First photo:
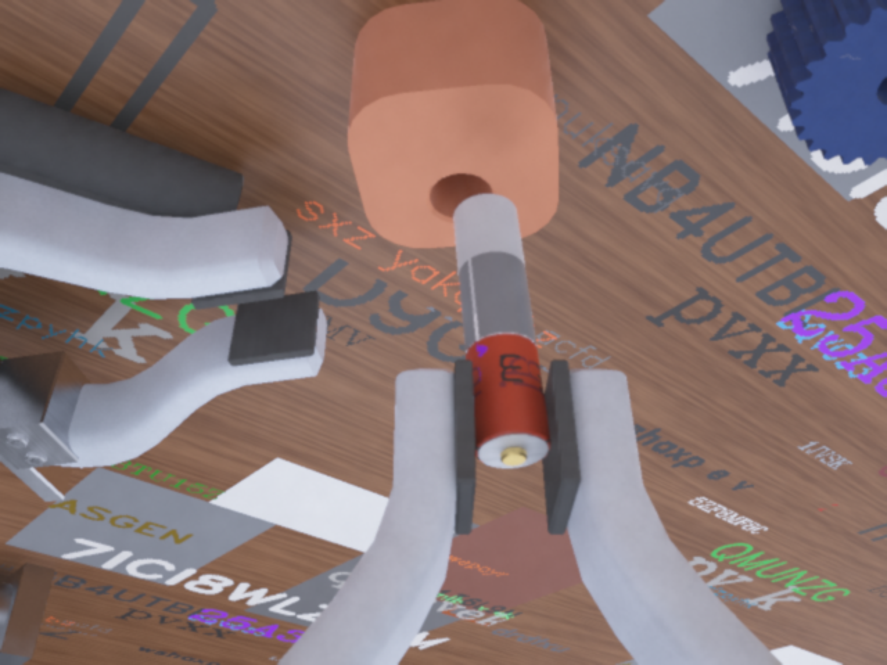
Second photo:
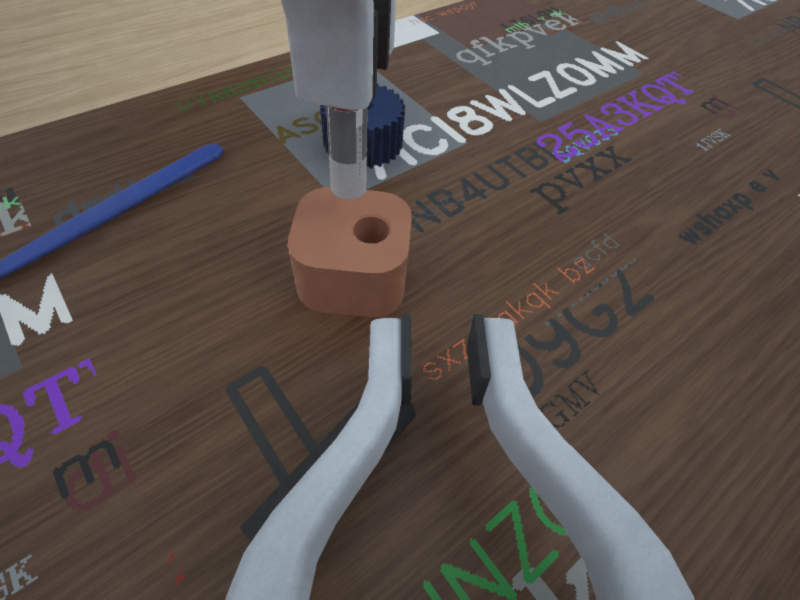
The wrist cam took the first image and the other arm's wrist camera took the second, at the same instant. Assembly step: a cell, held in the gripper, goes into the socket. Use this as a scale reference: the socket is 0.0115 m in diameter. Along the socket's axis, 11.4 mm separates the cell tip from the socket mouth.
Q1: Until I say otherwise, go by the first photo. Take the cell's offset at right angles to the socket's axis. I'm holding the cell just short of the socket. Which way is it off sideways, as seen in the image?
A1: Right.
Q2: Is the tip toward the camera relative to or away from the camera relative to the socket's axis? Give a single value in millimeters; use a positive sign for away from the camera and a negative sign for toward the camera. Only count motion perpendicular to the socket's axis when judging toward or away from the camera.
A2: -8
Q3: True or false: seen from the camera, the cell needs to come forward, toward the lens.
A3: False
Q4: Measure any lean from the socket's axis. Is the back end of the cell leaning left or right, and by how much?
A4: Right, 3°
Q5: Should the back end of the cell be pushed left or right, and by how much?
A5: Left, 3°
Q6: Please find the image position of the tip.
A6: (485, 214)
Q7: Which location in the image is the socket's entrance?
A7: (461, 199)
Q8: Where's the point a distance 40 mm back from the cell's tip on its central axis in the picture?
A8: (510, 426)
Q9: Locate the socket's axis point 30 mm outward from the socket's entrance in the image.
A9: (465, 334)
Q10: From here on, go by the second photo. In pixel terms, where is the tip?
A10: (348, 188)
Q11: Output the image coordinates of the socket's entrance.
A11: (371, 228)
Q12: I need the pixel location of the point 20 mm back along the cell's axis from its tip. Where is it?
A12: (347, 128)
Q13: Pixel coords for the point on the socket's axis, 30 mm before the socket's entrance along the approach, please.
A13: (372, 148)
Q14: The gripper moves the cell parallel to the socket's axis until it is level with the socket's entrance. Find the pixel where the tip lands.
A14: (349, 216)
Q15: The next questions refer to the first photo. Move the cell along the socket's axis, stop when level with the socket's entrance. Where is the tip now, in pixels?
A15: (482, 166)
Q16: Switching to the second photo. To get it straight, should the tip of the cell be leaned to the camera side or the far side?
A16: Lean it 3° to the far side.
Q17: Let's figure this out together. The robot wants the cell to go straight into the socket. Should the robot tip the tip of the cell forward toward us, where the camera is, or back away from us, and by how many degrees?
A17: Back away from us, 3 degrees.
